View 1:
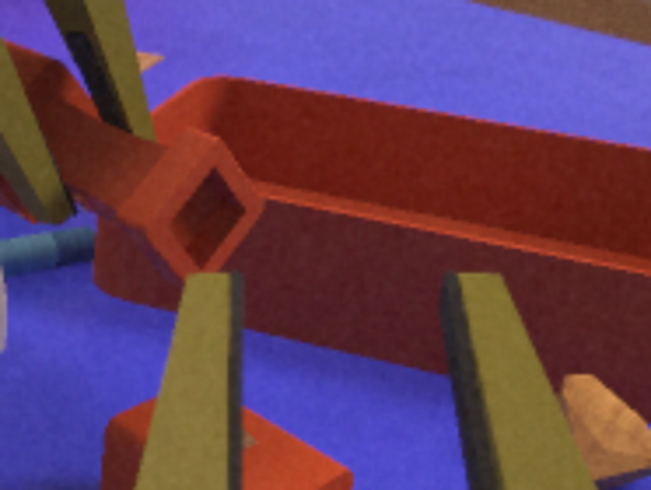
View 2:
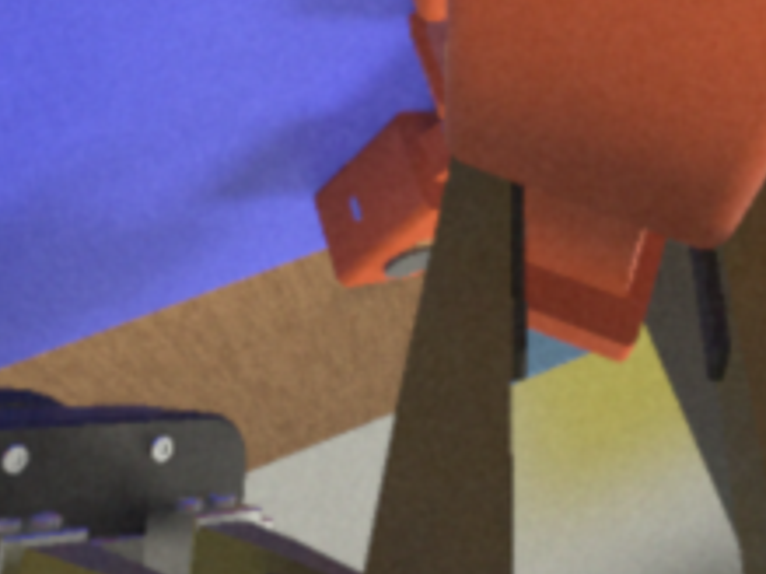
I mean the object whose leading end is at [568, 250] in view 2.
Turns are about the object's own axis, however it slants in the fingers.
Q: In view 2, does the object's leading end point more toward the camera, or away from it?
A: Away
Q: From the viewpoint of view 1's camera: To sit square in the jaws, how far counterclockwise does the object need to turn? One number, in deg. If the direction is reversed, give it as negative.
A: -20
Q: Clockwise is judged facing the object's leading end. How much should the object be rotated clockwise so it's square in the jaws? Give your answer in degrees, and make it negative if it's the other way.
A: +20
